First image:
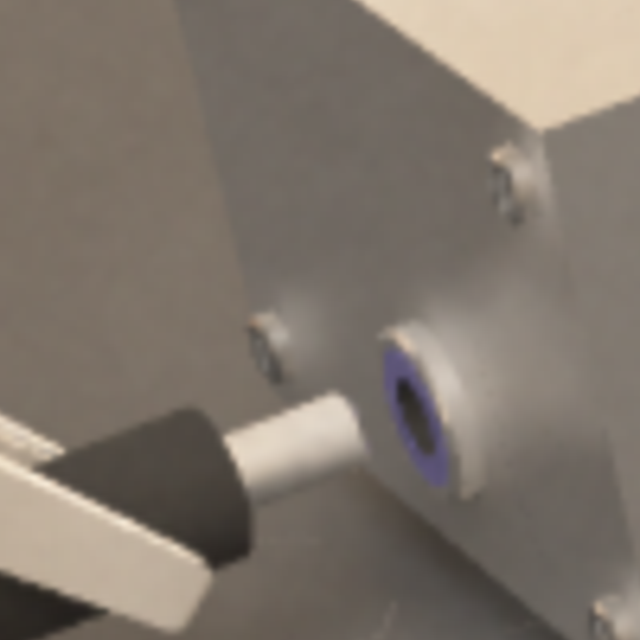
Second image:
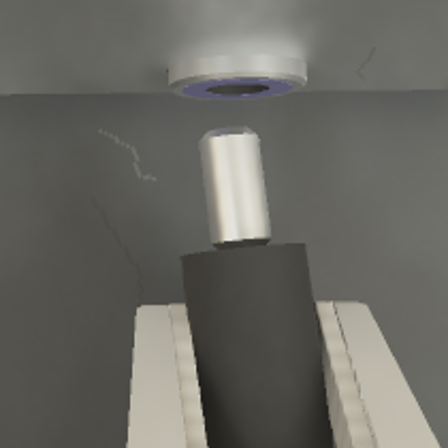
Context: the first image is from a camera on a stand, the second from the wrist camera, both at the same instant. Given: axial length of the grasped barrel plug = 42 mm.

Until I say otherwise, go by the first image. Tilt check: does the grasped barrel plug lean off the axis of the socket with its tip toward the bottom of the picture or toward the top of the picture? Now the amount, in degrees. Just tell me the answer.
Up, 1°
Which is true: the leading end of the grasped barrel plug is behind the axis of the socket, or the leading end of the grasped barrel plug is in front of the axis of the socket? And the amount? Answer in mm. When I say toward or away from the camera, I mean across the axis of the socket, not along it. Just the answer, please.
Behind, 1 mm
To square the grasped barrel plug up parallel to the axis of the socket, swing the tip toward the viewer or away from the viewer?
Toward
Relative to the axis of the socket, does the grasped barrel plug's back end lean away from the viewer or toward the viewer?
Toward
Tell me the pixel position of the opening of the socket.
[415, 417]
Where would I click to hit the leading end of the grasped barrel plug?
[356, 427]
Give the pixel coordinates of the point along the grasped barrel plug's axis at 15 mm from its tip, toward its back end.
[162, 503]
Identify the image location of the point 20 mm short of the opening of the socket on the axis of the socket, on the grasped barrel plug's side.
[150, 519]
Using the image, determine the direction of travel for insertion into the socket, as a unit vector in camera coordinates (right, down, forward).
[0.84, -0.33, 0.43]
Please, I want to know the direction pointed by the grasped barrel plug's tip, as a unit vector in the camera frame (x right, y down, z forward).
[0.80, -0.32, 0.50]
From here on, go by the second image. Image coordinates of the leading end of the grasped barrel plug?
[227, 130]
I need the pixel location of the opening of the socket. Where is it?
[237, 89]
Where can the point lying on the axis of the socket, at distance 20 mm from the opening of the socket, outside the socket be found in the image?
[247, 308]
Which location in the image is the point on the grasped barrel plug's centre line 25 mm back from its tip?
[263, 413]
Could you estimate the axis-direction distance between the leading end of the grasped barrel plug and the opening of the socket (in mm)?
4 mm
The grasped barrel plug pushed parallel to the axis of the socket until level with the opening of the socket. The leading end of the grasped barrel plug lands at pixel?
[225, 88]
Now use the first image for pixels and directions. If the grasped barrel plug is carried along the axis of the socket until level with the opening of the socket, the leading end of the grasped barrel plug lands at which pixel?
[408, 407]
